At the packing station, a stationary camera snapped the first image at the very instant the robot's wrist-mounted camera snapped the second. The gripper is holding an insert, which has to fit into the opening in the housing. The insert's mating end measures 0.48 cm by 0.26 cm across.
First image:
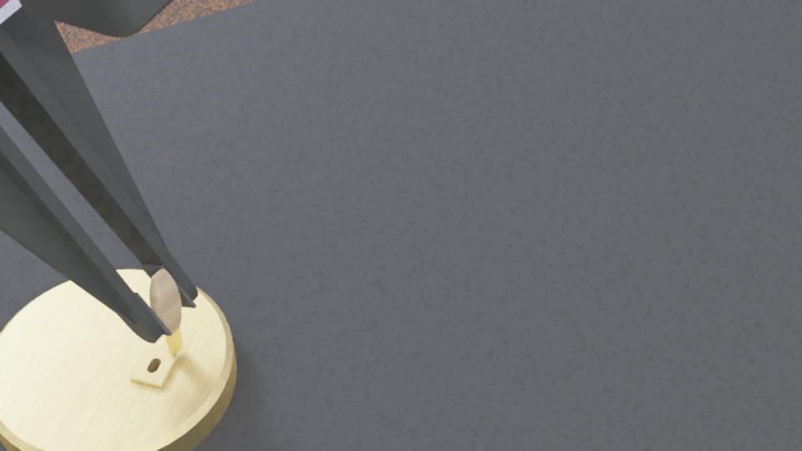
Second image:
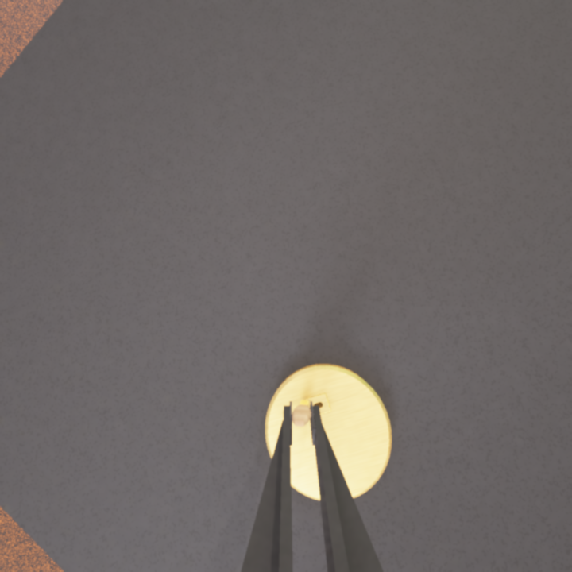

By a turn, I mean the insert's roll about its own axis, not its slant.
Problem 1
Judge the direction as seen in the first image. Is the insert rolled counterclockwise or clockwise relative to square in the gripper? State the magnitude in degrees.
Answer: 0°

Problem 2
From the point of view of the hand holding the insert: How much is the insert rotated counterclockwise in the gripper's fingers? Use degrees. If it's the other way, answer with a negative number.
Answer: 0
